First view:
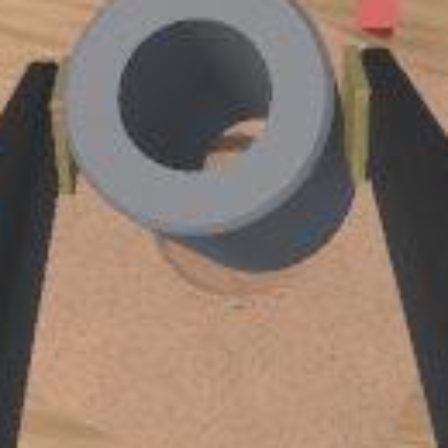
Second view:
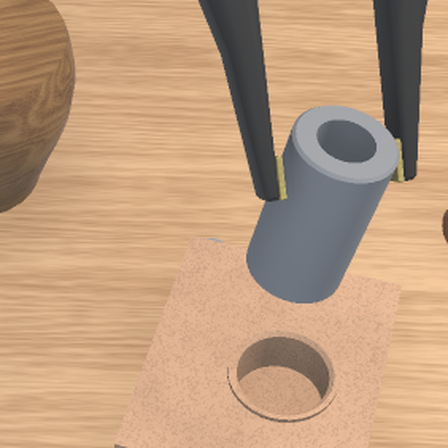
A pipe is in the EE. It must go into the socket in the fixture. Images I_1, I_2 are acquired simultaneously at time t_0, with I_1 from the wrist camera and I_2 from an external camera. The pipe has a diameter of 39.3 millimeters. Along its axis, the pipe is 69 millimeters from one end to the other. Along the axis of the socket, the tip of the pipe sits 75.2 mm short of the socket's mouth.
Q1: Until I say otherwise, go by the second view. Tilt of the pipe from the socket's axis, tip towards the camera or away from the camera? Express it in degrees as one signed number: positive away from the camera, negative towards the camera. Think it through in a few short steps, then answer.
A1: If it were straight, the pipe would be seen about 40° from end-on
It's seen about 43° from end-on
Its top leans 43 - 40 = 3° away from the camera, so its tip points towards the camera
Answer: -3
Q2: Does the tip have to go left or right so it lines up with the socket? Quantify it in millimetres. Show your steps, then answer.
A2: Tip at [293, 265], socket at [283, 371]
Gap along the axis ≈ 75.2 mm
Pushed straight in, it lands at [275, 369]
Its miss has a component of 8.4 px left
Scale that way ≈ 2.24 px/mm
Offset = 8.4 / 2.24 = 3.8 mm
Answer: right, 3.8 mm
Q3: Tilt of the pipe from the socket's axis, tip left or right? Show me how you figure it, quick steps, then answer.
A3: Tip at [293, 265]
50 mm back along its center line: [330, 178]
If it were straight, that would be at [309, 179]
The difference has a component of 20.8 px right
At about 2.76 px/mm, that's 20.8 / 2.76 = 7.5 mm
Its top leans asin(7.5 / 50) = 9° that way, so its tip points left
Answer: left
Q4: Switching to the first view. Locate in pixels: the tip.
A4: [258, 173]
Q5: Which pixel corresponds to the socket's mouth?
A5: [236, 210]
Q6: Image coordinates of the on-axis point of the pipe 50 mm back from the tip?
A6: [216, 122]
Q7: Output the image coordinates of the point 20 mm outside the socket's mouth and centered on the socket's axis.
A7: [237, 200]
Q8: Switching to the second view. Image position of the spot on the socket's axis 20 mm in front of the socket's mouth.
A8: [288, 346]
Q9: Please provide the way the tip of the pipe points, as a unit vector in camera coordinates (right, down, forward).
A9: [-0.14, 0.63, 0.76]
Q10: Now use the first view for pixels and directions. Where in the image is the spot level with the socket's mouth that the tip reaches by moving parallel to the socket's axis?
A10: [249, 218]
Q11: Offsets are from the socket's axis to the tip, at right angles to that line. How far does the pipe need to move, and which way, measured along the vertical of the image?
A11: 2.1 mm toward the top
